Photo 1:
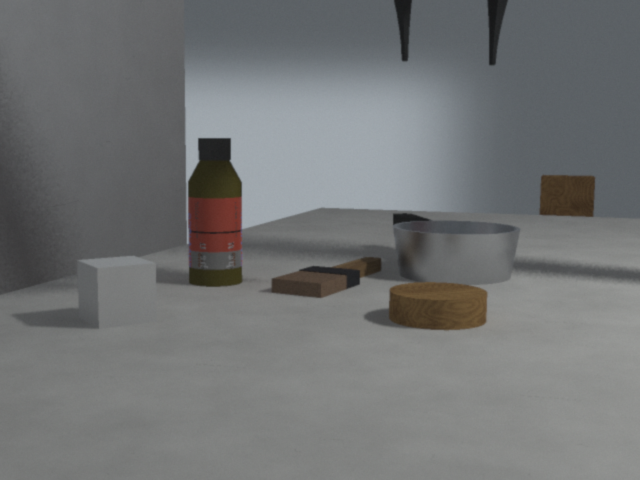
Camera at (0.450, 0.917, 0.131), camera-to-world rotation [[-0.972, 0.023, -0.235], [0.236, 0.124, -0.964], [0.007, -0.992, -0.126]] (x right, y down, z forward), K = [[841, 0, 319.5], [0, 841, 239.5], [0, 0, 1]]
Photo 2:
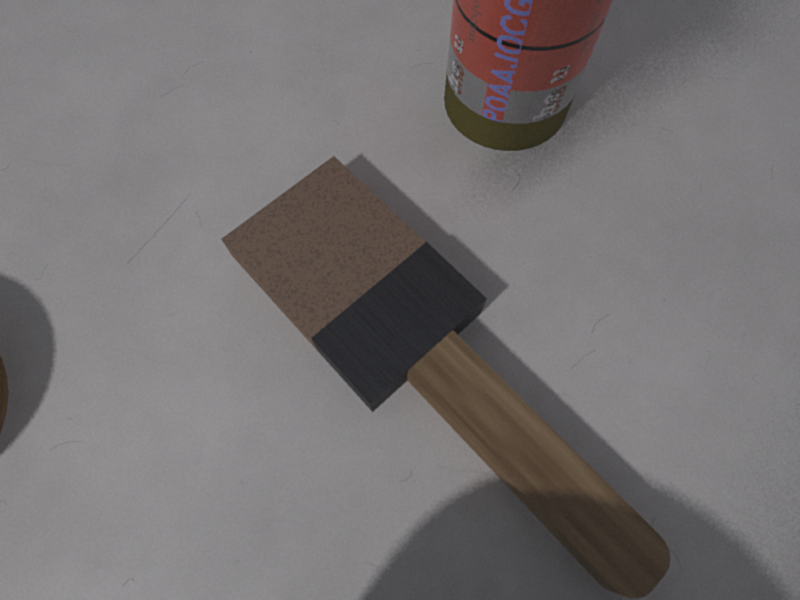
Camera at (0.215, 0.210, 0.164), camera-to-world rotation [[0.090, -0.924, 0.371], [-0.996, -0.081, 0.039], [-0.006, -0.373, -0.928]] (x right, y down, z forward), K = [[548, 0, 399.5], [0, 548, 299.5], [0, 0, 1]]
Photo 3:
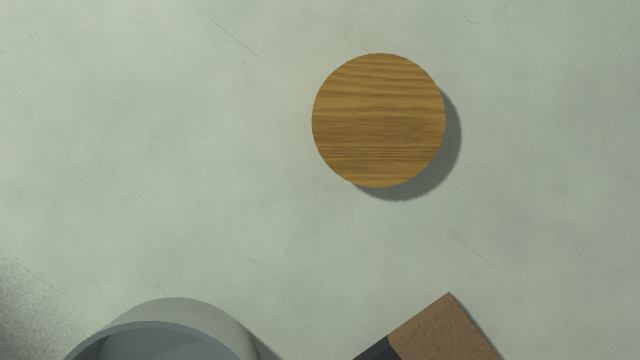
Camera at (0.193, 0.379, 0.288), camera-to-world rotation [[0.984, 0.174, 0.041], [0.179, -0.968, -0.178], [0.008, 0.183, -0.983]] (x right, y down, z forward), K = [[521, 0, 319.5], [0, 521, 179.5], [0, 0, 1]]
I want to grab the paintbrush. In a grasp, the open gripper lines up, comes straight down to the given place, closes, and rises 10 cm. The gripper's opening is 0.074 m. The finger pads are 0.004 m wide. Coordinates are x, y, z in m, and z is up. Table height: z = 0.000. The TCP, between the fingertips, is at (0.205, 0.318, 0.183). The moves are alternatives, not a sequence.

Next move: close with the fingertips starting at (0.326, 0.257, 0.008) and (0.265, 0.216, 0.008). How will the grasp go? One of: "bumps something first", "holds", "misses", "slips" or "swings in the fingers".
bumps something first

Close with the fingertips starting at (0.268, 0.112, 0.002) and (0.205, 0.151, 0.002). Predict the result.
A finger hits the paintbrush on the way in.

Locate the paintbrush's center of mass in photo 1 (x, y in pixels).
(332, 276)

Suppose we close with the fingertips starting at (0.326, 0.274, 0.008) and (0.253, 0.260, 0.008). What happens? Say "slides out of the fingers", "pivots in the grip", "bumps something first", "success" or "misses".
slides out of the fingers

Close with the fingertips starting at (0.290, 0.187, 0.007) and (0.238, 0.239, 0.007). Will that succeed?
Yes

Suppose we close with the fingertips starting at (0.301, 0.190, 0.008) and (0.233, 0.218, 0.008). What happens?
It's held firmly, and lifts cleanly.

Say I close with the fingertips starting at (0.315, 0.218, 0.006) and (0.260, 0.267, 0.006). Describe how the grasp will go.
It's held firmly, and lifts cleanly.

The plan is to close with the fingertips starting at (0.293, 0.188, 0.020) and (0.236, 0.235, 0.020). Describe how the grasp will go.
The fingers miss it, and close on air.

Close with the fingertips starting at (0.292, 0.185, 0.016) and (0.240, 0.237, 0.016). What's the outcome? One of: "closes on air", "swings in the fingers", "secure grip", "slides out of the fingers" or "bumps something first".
closes on air

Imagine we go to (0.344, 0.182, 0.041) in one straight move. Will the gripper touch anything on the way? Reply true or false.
true
